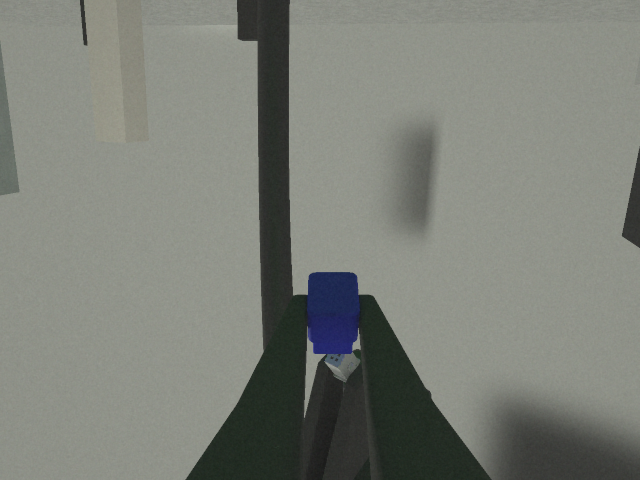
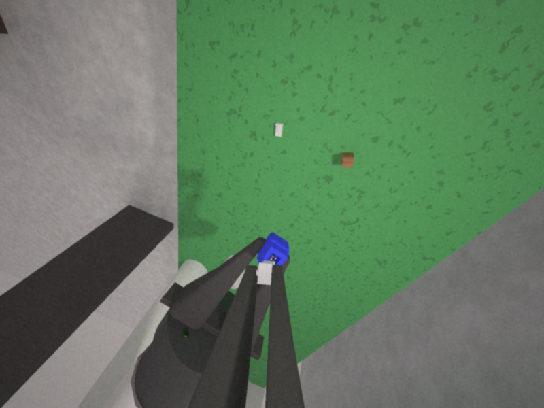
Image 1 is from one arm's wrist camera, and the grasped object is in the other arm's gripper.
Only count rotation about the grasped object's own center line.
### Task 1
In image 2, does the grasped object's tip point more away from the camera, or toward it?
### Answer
Away
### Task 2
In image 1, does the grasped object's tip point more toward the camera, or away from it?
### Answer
Toward
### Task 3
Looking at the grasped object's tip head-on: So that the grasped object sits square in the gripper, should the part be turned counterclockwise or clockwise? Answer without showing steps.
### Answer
Clockwise
